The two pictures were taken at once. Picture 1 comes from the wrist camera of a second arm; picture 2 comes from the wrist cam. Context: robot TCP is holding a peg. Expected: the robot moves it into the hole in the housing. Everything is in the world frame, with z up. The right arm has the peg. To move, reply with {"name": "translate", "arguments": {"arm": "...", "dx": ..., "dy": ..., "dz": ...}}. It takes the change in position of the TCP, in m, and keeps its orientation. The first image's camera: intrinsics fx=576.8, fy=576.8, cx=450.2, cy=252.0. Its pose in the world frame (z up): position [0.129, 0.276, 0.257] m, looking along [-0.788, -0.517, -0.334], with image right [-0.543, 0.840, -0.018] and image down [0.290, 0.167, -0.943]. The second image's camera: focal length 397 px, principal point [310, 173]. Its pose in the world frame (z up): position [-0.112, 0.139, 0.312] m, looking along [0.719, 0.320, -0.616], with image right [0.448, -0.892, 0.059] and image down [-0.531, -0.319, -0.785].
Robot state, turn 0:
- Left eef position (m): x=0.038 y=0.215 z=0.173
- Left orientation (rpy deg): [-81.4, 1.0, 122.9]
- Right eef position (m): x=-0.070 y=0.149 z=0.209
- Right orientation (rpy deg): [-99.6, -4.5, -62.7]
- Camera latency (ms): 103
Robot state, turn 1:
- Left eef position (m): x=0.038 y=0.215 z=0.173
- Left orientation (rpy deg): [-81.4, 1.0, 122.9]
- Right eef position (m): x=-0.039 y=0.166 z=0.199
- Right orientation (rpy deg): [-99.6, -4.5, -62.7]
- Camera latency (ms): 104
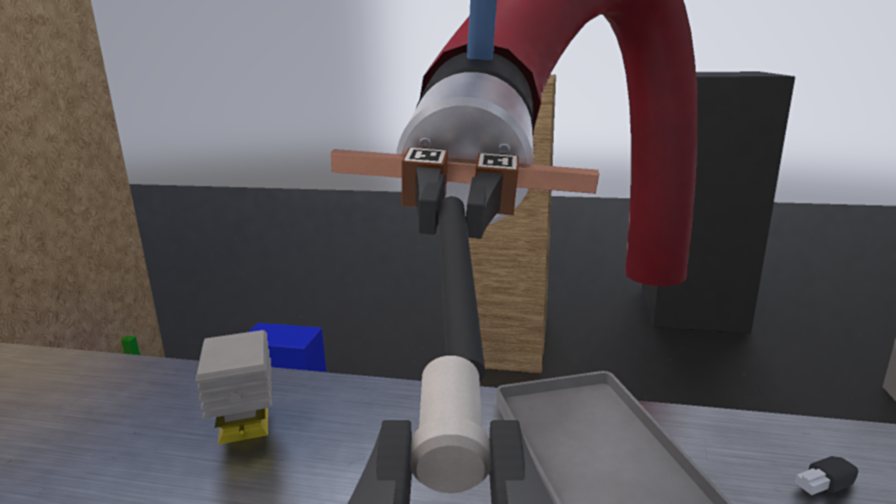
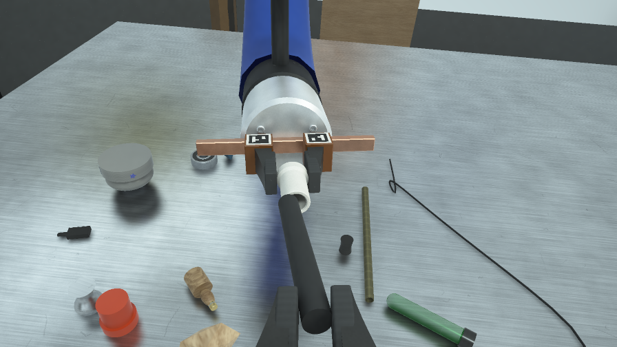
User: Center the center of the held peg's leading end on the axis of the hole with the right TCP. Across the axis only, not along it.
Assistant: {"name": "translate", "arguments": {"arm": "right", "dx": 0.002, "dy": -0.003, "dz": -0.001}}
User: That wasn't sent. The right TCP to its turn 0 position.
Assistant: {"name": "translate", "arguments": {"arm": "right", "dx": -0.031, "dy": -0.017, "dz": 0.010}}
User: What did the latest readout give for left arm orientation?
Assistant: [-81.4, 1.0, 122.9]
